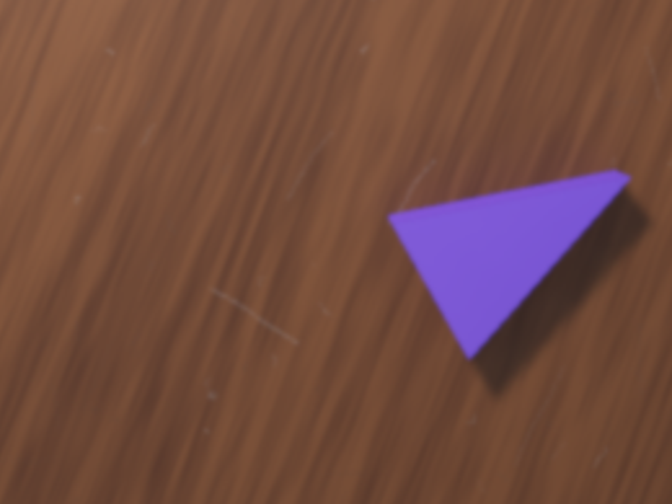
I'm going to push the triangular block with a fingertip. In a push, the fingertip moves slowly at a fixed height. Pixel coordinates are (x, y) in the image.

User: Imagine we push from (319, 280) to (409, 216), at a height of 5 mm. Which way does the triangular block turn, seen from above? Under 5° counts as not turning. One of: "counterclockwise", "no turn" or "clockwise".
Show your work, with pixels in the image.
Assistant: In the image, it goes mostly right.
The center of mass is at (492, 248).
The push's line passes above the center of mass.
Pushing right, above the center of mass, turns it clockwise.
Answer: clockwise
